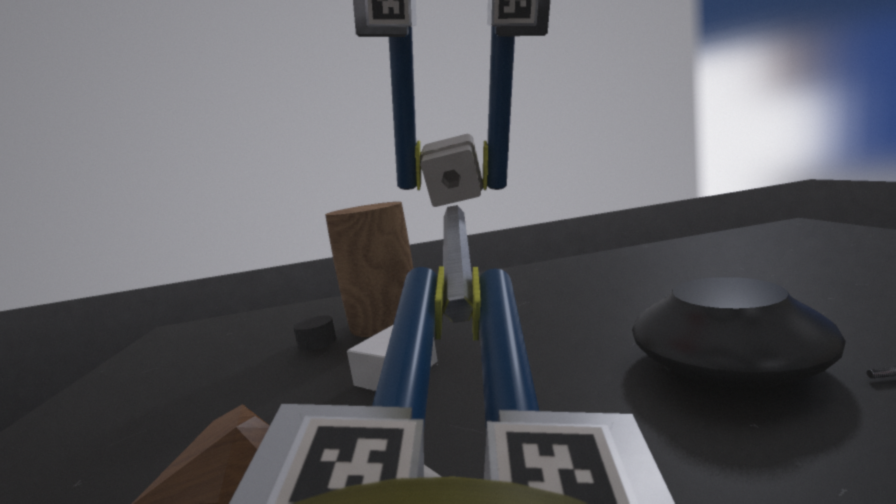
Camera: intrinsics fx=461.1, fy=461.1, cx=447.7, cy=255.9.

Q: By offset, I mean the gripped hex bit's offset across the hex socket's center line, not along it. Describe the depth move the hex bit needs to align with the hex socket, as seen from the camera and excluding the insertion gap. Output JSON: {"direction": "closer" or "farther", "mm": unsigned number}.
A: {"direction": "closer", "mm": 10.8}
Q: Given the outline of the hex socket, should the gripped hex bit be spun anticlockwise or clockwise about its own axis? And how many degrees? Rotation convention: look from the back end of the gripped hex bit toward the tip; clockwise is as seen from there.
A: 4° anticlockwise
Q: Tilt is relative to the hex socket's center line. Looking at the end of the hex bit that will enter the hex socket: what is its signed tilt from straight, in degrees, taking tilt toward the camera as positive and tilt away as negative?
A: -2°
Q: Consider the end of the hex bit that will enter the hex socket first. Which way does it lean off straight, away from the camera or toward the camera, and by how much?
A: Away from the camera, 2°
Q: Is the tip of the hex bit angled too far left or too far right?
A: Too far left
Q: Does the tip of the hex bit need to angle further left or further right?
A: Further right
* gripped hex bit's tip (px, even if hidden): x=453, y=214
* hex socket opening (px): x=451, y=179
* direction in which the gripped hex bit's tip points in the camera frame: [0.00, -0.39, 0.92]
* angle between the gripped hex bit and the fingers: 2°
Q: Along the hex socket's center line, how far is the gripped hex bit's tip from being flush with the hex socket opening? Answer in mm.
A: Hard to tell when looking along the axis: probably 2 to 23 mm. A side view would settle it.
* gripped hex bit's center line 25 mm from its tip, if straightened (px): x=453, y=236
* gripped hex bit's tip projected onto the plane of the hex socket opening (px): x=454, y=203
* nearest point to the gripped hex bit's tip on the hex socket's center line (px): x=450, y=188
